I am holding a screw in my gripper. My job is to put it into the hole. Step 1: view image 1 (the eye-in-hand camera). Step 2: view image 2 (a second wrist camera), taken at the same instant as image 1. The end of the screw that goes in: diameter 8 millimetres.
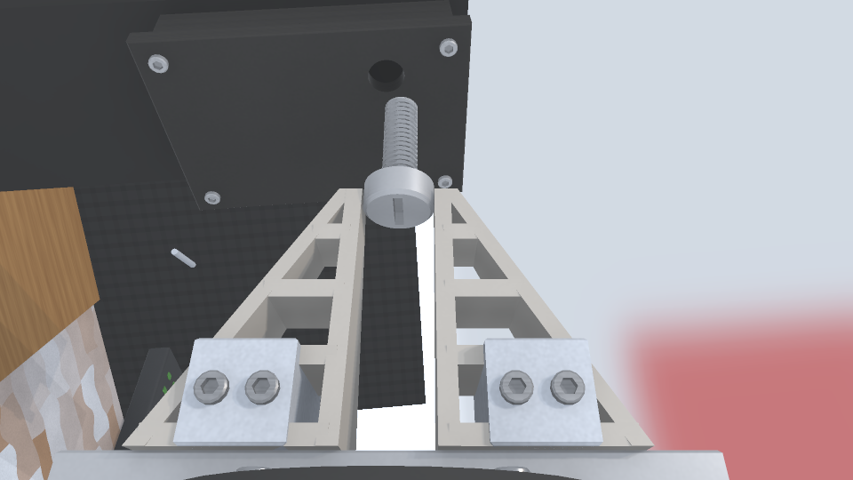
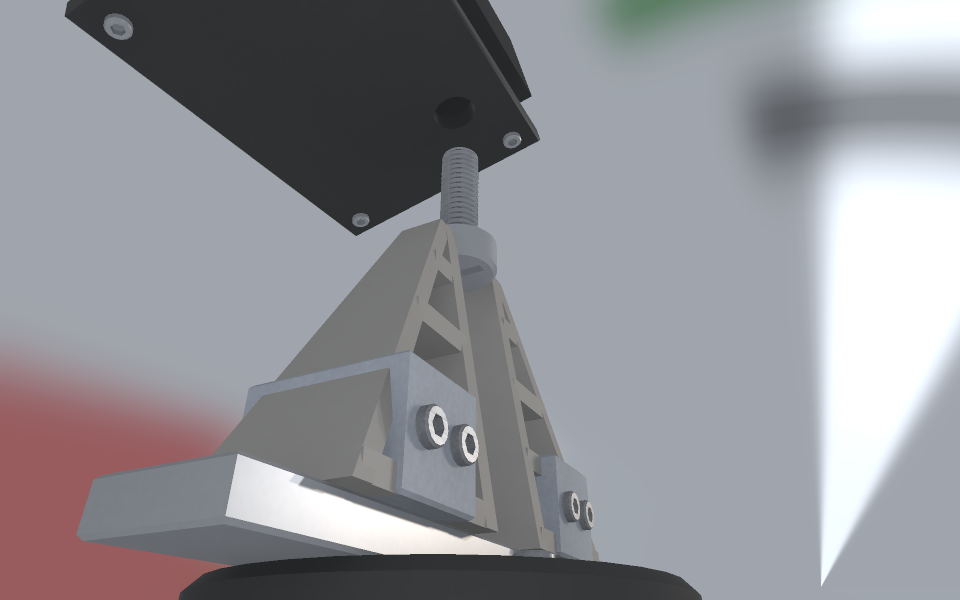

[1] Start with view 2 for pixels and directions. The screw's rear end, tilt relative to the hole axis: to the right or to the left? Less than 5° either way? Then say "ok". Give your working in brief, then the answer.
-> Tip at (460, 158)
20 mm back along its center line: (458, 233)
If it were straight, that would be at (480, 231)
The difference has a component of 21.3 px to the left
At about 4.99 px/mm, that's 21.3 / 4.99 = 4.3 mm
Its rear end leans asin(4.3 / 20) = 12° that way, so its tip points to the right
=> left

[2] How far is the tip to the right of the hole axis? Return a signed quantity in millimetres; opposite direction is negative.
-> -1.4

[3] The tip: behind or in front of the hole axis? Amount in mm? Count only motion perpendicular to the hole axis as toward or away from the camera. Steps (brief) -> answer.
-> View 2: tip at (460, 158), hole at (454, 113)
View 1: tip at (401, 107), hole at (386, 76)
Let g be the gap along the axis, d the offset away from view 2's camera, and s the offset to the right in view 2
s ≈ -1.4 mm
In view 2 it looks 9.4 mm out along the axis: 0.69 g + 0.73 d + 0.01 s = 9.4
In view 1 it looks 3.0 mm across the axis (right is positive): 0.95 d + 0.31 s = 3.0
Solving: g = 9.8 mm, d = 3.6 mm
=> behind, 3.6 mm

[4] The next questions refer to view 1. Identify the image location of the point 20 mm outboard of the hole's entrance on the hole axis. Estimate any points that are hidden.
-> (390, 126)

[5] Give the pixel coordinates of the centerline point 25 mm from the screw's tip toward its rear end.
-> (399, 194)

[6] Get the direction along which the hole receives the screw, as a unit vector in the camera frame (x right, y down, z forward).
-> [-0.09, -0.74, 0.66]

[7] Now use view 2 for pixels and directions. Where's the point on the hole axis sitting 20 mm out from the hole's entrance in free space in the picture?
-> (473, 181)

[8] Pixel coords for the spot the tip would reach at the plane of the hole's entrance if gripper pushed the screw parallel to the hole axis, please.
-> (451, 126)

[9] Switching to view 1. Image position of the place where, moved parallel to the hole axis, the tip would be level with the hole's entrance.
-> (398, 84)
